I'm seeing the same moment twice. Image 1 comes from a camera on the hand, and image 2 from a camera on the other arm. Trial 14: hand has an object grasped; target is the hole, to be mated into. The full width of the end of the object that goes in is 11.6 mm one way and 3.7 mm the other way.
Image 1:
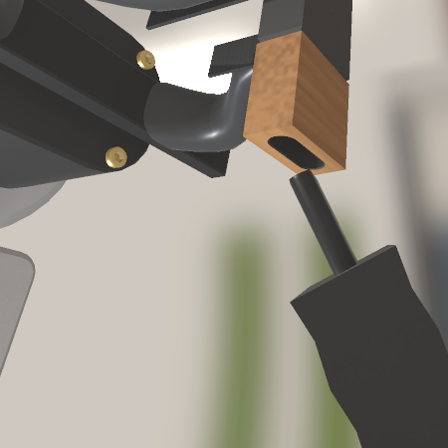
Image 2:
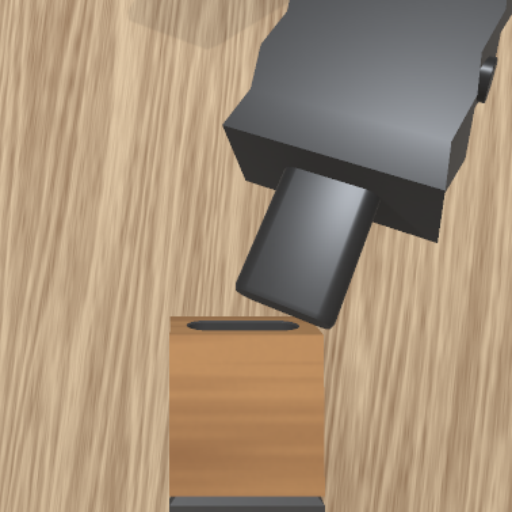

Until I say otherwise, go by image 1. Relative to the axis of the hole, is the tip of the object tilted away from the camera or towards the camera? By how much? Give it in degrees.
towards, 12 deg

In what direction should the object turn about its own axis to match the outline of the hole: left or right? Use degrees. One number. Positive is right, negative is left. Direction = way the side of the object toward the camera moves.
-21

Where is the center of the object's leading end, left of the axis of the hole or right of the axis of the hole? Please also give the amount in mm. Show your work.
Tip at (302, 178), hole at (297, 154)
Gap along the axis ≈ 2.1 mm
Pushed straight in, it lands at (303, 165)
Its miss has a component of 7.1 px right
Scale that way ≈ 6.47 px/mm
Offset = 7.1 / 6.47 = 1.1 mm
Answer: right, 1.1 mm

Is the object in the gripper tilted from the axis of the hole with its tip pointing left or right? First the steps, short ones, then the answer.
Tip at (302, 178)
30 mm back along its center line: (390, 358)
If it were straight, that would be at (284, 390)
The difference has a component of 107.8 px right
At about 7.17 px/mm, that's 107.8 / 7.17 = 15.0 mm
Its tail end leans asin(15.0 / 30) = 30° that way, so its tip points left
Answer: left

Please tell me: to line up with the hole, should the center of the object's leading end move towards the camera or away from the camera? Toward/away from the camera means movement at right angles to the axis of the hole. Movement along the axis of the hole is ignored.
towards

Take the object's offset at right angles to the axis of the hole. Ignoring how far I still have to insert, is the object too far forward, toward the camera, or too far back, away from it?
It's too far back.
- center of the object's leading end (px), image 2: (281, 308)
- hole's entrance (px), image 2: (242, 325)
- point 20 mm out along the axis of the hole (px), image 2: (242, 144)
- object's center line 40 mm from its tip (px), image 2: (396, 21)
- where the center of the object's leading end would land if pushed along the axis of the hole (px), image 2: (281, 328)
